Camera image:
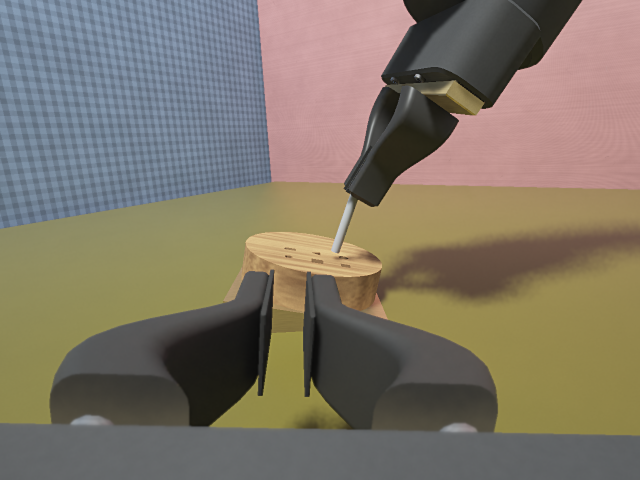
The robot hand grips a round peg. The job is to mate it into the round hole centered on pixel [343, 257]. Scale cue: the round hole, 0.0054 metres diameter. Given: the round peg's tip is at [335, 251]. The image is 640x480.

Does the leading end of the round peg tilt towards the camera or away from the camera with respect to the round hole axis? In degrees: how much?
4° away

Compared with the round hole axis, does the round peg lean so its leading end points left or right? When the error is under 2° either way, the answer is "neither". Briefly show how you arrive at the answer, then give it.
Leading end at [335, 251]
30 mm back along its center line: [353, 198]
If it were straight, that would be at [345, 196]
The difference has a component of 8.0 px right
At about 1.96 px/mm, that's 8.0 / 1.96 = 4.1 mm
Its tail end leans asin(4.1 / 30) = 8° that way, so its leading end points left
Answer: left

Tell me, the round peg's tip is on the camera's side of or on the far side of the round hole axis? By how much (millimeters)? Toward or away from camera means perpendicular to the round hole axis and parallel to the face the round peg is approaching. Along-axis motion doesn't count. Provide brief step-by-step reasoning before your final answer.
Leading end at [335, 251], round hole at [343, 257]
Gap along the axis ≈ 4.3 mm
Pushed straight in, it lands at [333, 258]
Its miss has a component of 3.2 px towards the camera
Scale that way ≈ 0.51 px/mm
Offset = 3.2 / 0.51 = 6.3 mm
Answer: 6.3 mm to the camera's side

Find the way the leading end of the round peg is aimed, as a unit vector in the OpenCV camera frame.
[-0.30, 0.90, 0.31]

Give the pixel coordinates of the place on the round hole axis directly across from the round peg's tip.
[345, 250]
